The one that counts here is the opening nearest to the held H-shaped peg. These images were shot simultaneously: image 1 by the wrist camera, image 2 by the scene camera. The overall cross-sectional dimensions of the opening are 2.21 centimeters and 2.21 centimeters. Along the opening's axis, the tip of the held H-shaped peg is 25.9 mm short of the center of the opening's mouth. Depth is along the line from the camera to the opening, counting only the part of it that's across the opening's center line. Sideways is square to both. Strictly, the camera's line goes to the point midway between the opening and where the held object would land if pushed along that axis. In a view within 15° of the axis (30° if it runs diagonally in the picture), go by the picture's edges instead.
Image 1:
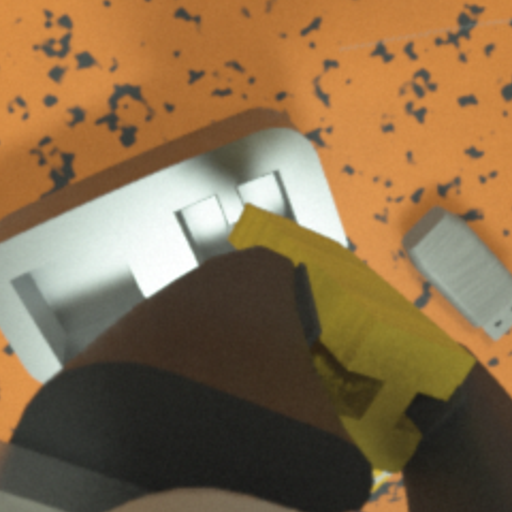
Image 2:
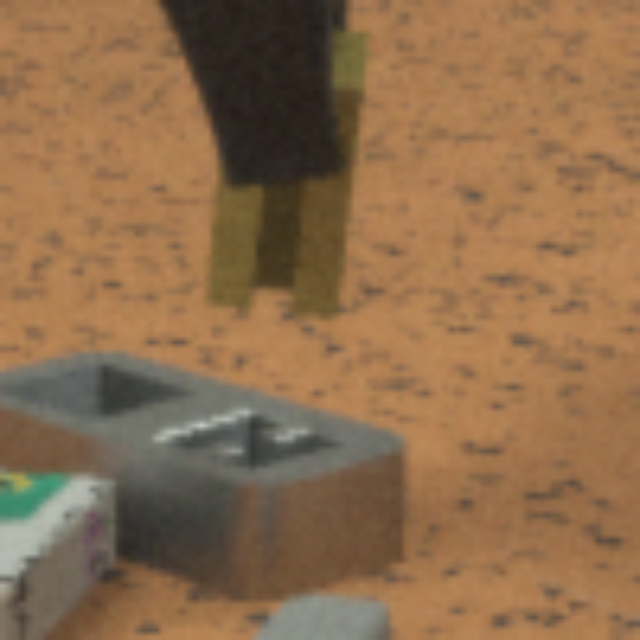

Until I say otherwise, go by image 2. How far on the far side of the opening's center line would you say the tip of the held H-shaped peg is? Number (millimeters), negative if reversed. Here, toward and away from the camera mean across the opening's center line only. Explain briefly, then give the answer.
Image 2: leading end at (276, 281), opening at (250, 439)
Image 1: leading end at (266, 273), opening at (245, 238)
Let g be the gap along the axis, d the offset away from image 2's camera, and s the offset to the right in image 2
s ≈ 3.8 mm
In image 2 it looks 25.3 mm out along the axis: 0.96 g + 0.3 d = 25.3
In image 1 it looks 7.0 mm out along the axis: 0.41 g - 0.64 d - 0.65 s = 7.0
Solving: g = 25.8 mm, d = 1.7 mm
Final answer: +1.7

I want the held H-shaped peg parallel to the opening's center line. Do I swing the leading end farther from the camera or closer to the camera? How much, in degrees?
Closer, 14°

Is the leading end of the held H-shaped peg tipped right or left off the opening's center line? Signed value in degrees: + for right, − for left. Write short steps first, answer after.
Leading end at (276, 281)
10 mm back along its center line: (281, 226)
If it were straight, that would be at (277, 220)
The difference has a component of 4.7 px right
At about 6.33 px/mm, that's 4.7 / 6.33 = 0.7 mm
Its back end leans asin(0.7 / 10) = 4° that way, so its leading end points left
Final answer: -4

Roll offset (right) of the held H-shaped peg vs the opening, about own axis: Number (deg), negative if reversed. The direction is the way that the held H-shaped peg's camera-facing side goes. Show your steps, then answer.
Across its leading end, its midline runs from (212, 273) to (341, 289)
Matched to the opening, that would run from (231, 256) to (322, 307)
So it's rolled about 40° right
Final answer: +40

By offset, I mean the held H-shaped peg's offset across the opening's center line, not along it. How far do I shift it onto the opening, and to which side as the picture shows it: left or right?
3.8 mm to the left

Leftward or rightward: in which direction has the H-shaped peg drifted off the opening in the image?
Rightward
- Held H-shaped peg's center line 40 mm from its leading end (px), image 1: (388, 404)
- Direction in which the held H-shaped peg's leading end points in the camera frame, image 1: [-0.34, -0.55, 0.76]
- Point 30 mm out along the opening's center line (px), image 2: (252, 258)
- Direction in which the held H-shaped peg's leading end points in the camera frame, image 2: [-0.04, 0.89, 0.46]
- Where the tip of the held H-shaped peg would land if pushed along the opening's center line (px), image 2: (274, 436)
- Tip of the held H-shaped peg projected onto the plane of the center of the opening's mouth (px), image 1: (245, 219)

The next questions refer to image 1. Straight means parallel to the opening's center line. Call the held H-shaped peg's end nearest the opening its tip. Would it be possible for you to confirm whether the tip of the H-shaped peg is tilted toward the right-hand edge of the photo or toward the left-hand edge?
It is tilted toward the left-hand edge.

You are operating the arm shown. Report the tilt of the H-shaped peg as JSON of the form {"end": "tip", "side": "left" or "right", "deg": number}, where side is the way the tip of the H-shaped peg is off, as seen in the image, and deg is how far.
{"end": "tip", "side": "left", "deg": 13}
